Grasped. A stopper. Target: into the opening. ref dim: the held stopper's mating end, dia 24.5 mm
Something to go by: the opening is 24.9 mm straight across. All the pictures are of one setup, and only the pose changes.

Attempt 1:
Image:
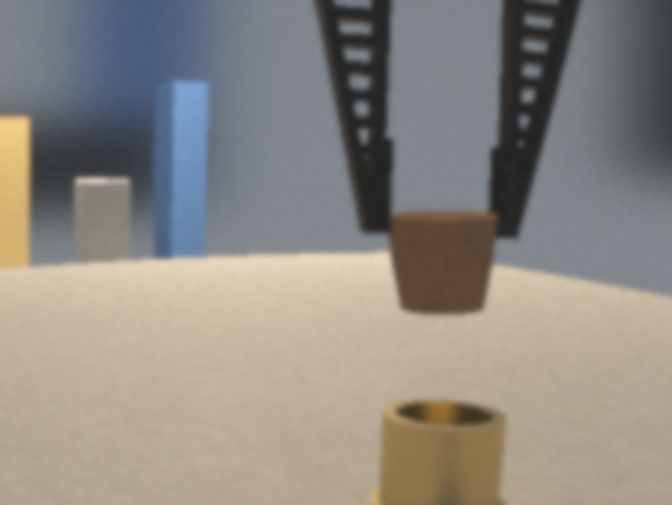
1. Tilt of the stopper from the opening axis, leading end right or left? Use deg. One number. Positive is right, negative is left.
3

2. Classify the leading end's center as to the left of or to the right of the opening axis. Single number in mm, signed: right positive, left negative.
-2.1
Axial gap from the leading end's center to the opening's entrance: 27.1 mm

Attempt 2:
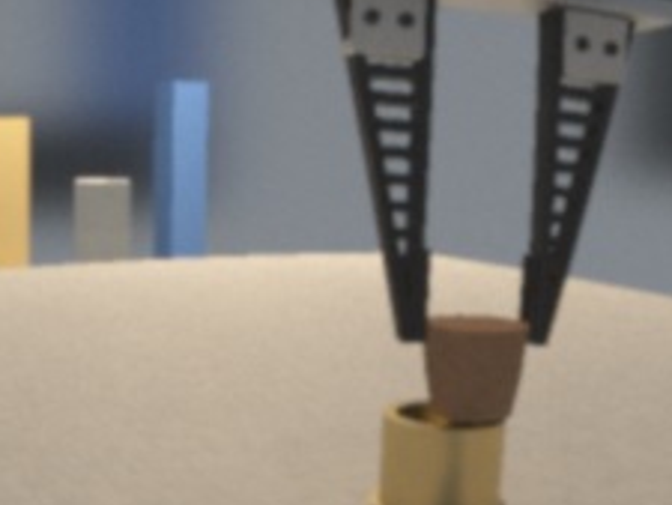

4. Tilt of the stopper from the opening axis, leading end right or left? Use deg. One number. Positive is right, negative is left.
1

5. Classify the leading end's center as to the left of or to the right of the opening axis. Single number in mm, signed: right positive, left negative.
6.6
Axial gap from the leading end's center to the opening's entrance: 1.3 mm

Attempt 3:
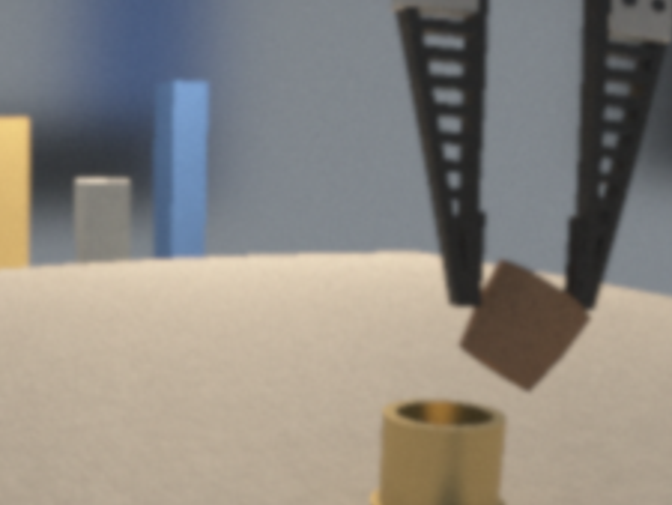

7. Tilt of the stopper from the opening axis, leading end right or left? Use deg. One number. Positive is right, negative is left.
-29

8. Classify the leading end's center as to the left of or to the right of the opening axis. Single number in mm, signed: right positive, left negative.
11.2
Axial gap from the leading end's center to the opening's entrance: 14.3 mm

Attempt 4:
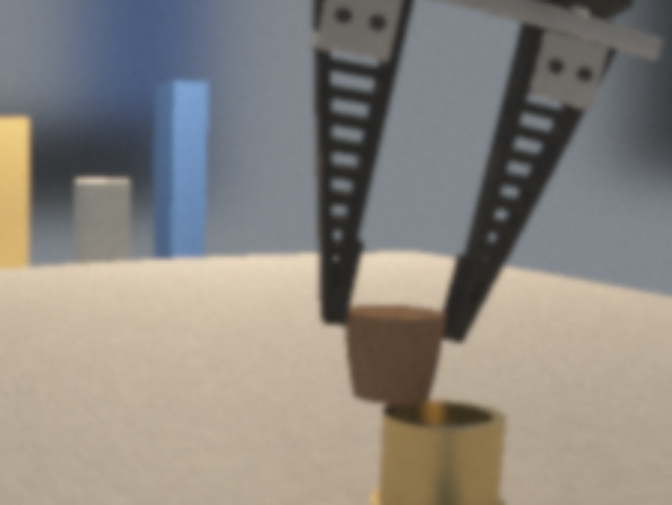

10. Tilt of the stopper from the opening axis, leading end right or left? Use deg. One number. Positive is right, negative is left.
0

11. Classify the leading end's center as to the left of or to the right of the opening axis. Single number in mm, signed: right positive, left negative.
-13.9
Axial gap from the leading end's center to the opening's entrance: 1.1 mm

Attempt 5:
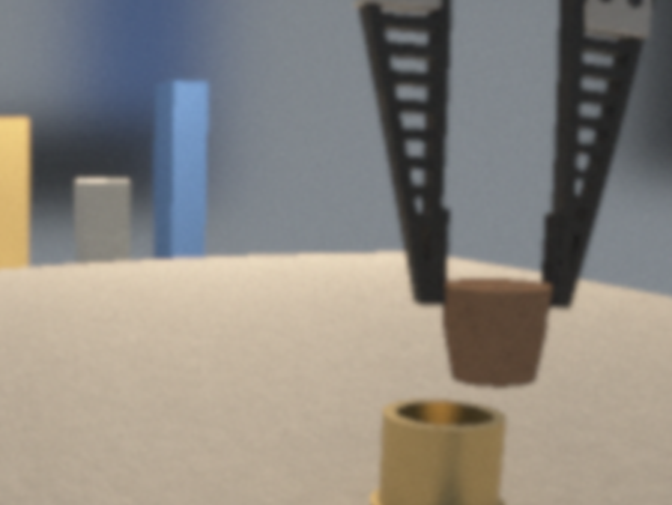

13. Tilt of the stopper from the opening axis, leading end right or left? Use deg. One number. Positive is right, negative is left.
3

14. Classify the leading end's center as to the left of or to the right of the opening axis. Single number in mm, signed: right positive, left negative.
11.3
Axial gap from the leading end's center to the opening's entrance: 11.8 mm

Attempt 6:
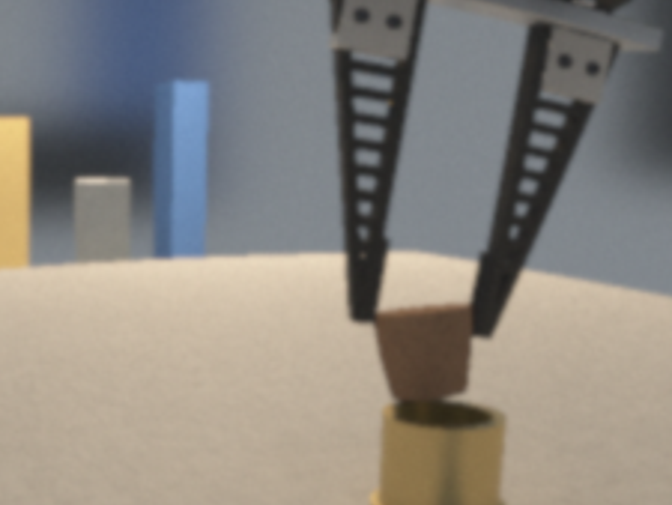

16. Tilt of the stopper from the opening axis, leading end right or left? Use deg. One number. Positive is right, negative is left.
9

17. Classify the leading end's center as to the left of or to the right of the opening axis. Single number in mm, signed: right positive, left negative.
-4.2
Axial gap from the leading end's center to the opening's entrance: 1.8 mm
